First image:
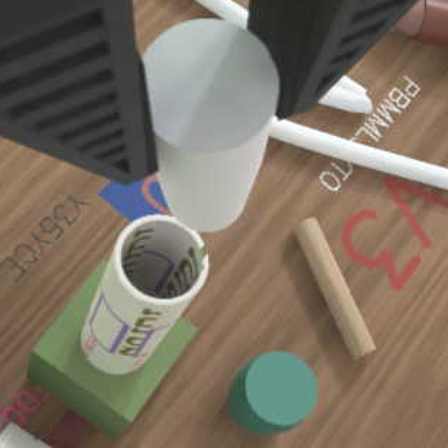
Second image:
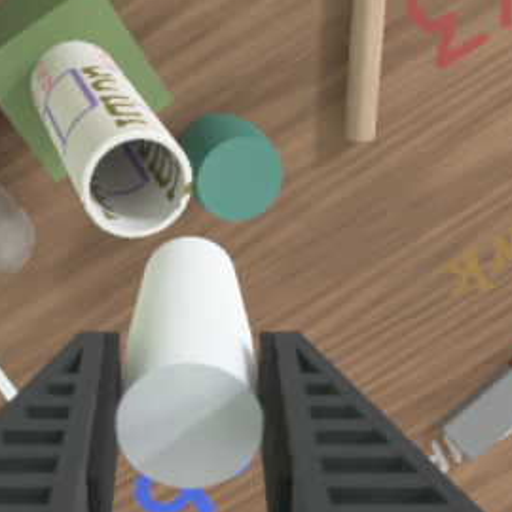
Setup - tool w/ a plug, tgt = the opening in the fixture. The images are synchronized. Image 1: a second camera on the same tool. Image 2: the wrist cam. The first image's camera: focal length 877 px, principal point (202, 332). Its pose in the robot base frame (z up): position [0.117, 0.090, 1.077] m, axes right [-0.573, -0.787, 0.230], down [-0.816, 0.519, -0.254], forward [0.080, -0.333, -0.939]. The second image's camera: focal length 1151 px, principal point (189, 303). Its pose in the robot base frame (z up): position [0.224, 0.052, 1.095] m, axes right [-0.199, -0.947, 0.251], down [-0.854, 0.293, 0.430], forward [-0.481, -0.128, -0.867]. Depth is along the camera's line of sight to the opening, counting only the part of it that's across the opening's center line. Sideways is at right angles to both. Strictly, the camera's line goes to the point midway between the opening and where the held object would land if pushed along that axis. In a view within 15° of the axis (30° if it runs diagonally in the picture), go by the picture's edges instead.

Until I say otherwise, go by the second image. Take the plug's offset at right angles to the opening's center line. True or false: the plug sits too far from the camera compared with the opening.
True
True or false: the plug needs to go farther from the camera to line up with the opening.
False
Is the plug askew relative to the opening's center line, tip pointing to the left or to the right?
Right
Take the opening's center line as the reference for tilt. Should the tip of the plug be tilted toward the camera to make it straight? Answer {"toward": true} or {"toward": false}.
{"toward": true}
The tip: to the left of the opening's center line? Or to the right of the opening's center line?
Left
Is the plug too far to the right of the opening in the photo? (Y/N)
N
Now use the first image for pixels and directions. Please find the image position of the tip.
(205, 193)
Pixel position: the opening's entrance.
(162, 259)
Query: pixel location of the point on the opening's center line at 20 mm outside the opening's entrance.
(182, 222)
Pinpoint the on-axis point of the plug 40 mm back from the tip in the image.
(207, 86)
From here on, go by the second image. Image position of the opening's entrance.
(137, 186)
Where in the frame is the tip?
(189, 278)
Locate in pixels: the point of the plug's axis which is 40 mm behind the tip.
(189, 426)
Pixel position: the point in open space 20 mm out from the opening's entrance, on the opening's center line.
(164, 229)
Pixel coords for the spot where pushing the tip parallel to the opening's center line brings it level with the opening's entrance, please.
(137, 193)
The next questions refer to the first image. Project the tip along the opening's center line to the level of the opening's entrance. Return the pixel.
(164, 265)
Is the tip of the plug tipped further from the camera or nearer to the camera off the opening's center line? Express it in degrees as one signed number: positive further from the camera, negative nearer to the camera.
11
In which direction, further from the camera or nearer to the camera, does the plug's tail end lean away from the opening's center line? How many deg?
Nearer, 11 degrees
